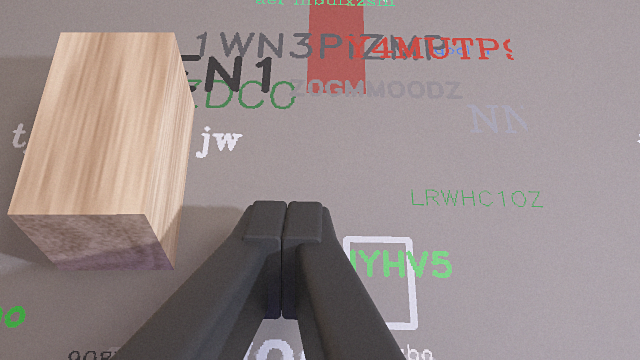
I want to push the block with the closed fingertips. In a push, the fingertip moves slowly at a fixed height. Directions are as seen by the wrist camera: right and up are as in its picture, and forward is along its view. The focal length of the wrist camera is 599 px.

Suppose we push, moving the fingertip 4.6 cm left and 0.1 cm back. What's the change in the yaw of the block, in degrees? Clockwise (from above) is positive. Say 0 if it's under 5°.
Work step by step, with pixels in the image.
The push goes from [287, 238] to [124, 240].
In the image, it goes mostly left.
The center of mass is at [117, 151]. Projected to the push's height, it's at [122, 161].
The push's line passes below the center of mass.
Pushing left, below the center of mass, turns it clockwise.
Answer: 32

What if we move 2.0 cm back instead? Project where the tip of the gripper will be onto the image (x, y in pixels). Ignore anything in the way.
[283, 246]

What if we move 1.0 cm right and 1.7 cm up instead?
[323, 177]

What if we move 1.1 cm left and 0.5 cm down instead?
[247, 254]

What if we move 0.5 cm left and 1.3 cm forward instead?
[273, 234]

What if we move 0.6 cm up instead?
[287, 217]

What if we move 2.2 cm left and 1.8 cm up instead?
[210, 173]
